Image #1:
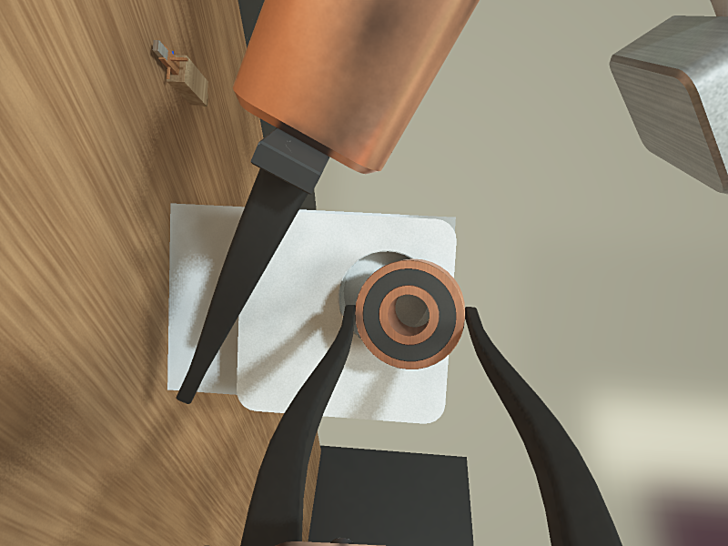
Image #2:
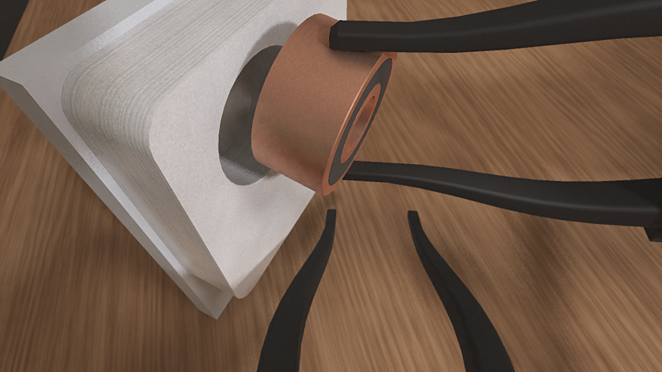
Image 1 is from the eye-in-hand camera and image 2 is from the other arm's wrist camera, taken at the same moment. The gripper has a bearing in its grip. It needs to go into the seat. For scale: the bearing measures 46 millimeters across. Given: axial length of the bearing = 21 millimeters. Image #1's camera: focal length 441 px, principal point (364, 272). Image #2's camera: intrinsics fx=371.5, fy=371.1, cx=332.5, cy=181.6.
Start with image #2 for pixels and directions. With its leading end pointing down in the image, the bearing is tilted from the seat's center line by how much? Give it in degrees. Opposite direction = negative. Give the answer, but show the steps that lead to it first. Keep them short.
Leading end at (296, 93)
20 mm back along its center line: (356, 122)
If it were straight, that would be at (358, 113)
The difference has a component of 8.5 px down in the image
At about 3.6 px/mm, that's 8.5 / 3.6 = 2.4 mm
Its rear end leans asin(2.4 / 20) = 7° that way, so its leading end points up in the image
=> -7
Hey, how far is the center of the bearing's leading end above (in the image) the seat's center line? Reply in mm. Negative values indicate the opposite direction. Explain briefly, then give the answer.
Leading end at (296, 93), seat at (266, 120)
Gap along the axis ≈ 11.4 mm
Pushed straight in, it lands at (263, 83)
Its miss has a component of 34.0 px up in the image
Scale that way ≈ 3.21 px/mm
Offset = 34.0 / 3.21 = 10.6 mm
=> 10.6
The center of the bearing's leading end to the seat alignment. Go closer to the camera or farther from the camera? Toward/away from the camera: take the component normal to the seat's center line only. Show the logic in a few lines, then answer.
Leading end at (296, 93), seat at (266, 120)
Gap along the axis ≈ 11.4 mm
Pushed straight in, it lands at (263, 83)
Its miss has a component of 13.3 px closer to the camera
Scale that way ≈ 1.63 px/mm
Offset = 13.3 / 1.63 = 8.2 mm
=> Farther
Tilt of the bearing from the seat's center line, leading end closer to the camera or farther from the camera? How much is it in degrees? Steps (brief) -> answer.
If it were straight, the bearing would be seen about 64° from end-on
It's seen about 70° from end-on
Its rear end leans 70 - 64 = 6° farther from the camera, so its leading end points closer to the camera
=> 6° closer
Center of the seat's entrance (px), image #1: (386, 298)
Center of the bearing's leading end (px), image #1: (414, 308)
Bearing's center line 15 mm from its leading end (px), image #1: (410, 313)
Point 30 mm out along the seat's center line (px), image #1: (385, 308)
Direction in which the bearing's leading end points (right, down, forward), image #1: [0.22, -0.06, 0.97]
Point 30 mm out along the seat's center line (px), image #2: (349, 149)
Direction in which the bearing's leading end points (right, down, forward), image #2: [-0.88, -0.45, 0.16]
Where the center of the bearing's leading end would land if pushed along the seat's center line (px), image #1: (412, 304)
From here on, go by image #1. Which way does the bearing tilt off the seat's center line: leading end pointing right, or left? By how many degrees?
9° right
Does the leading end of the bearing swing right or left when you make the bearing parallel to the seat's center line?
Left
